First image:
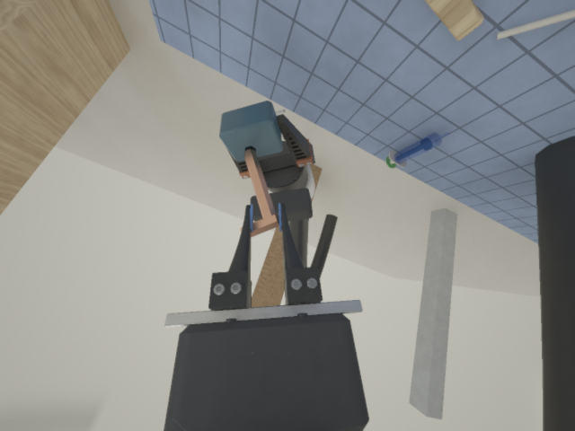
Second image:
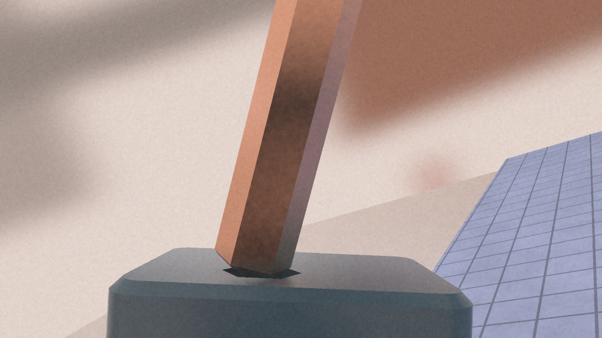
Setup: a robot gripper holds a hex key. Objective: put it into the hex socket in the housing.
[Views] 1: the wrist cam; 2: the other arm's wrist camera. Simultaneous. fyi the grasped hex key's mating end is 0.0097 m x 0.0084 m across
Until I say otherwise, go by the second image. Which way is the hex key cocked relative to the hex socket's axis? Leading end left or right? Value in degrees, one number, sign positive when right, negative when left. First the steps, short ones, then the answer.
Leading end at (251, 262)
30 mm back along its center line: (314, 21)
If it were straight, that would be at (263, 23)
The difference has a component of 49.1 px right
At about 8.27 px/mm, that's 49.1 / 8.27 = 5.9 mm
Its rear end leans asin(5.9 / 30) = 11° that way, so its leading end points left
=> -11
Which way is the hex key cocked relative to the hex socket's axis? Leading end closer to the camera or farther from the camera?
Farther
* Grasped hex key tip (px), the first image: (249, 152)
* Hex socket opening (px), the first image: (250, 150)
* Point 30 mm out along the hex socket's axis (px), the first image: (250, 182)
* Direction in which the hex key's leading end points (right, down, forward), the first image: [-0.31, -0.89, 0.34]
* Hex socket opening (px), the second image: (261, 271)
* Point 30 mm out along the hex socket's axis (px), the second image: (273, 34)
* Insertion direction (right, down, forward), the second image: [-0.04, 1.00, -0.03]
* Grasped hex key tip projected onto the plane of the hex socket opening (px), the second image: (251, 272)
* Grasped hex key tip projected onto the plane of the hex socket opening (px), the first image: (249, 151)
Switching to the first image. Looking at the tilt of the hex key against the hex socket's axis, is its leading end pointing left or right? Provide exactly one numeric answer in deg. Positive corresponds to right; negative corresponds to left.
-15
